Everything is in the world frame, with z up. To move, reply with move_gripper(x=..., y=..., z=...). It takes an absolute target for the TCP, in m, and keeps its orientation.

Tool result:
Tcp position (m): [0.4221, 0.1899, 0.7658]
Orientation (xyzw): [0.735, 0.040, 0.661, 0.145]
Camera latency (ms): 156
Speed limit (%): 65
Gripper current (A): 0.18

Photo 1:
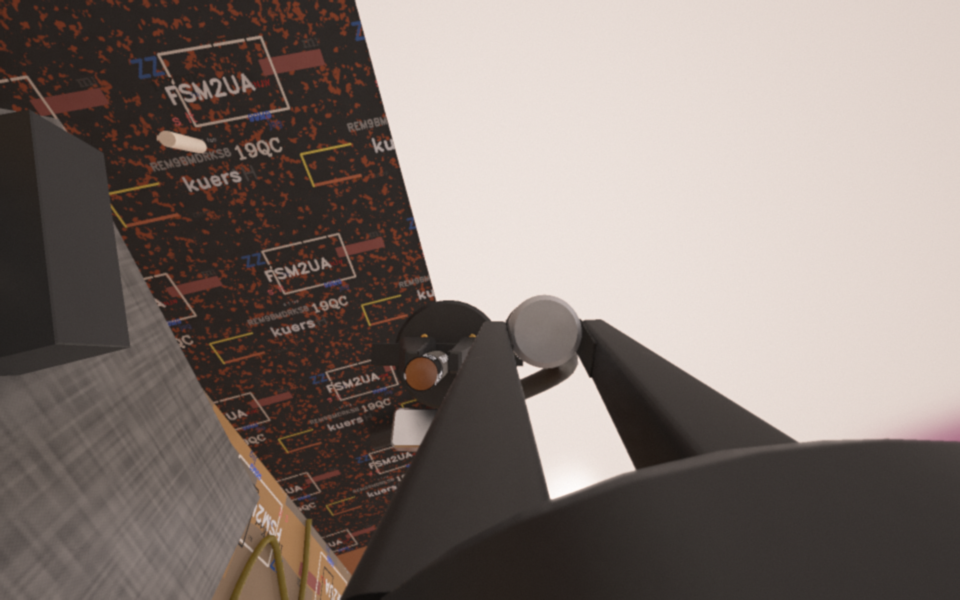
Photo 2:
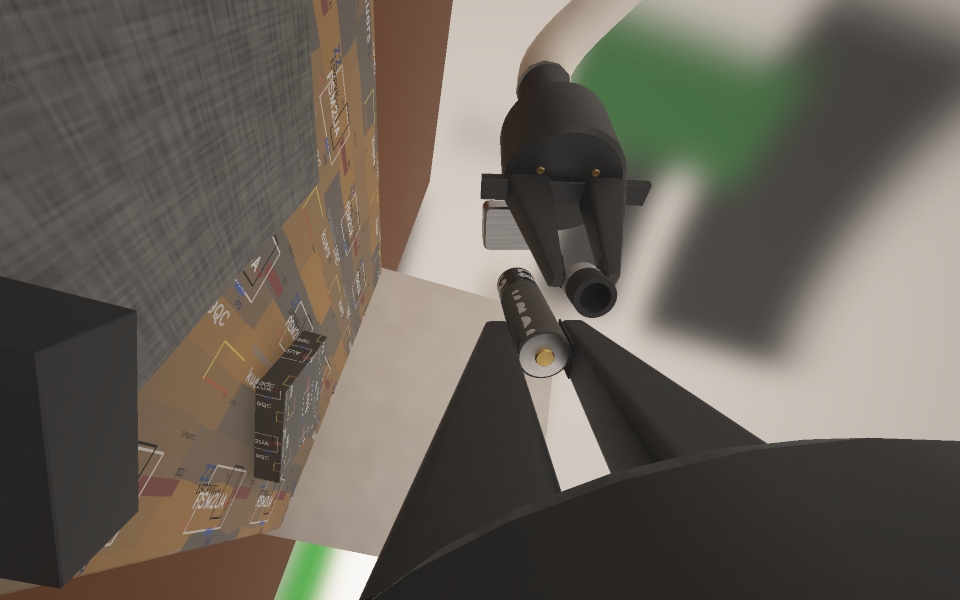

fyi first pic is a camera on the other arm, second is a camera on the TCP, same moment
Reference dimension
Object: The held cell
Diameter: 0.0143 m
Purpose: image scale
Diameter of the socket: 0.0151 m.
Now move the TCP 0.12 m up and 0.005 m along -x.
move_gripper(x=0.4171, y=0.1899, z=0.8858)
